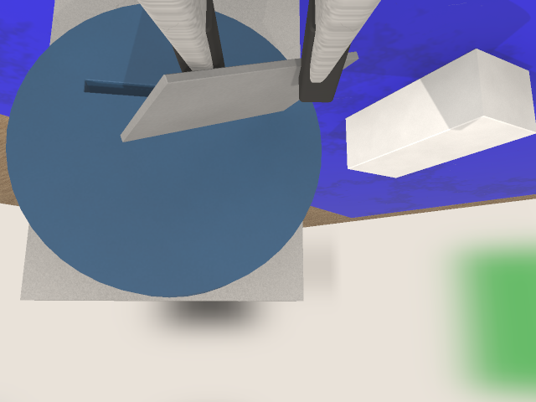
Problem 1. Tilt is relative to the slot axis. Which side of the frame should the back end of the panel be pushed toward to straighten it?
Left
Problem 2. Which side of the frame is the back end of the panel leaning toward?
Right
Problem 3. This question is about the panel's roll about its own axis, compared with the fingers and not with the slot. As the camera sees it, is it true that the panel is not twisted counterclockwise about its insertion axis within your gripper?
No
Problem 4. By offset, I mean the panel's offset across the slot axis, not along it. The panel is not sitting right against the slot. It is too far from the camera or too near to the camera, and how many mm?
Too near to the camera, by 14.8 mm.
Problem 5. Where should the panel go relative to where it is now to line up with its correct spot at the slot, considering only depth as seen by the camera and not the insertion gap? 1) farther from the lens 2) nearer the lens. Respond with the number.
1
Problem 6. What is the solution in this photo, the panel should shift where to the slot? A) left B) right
A
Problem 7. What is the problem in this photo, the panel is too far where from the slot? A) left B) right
B
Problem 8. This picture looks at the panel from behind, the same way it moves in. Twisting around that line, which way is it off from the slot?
Counterclockwise.
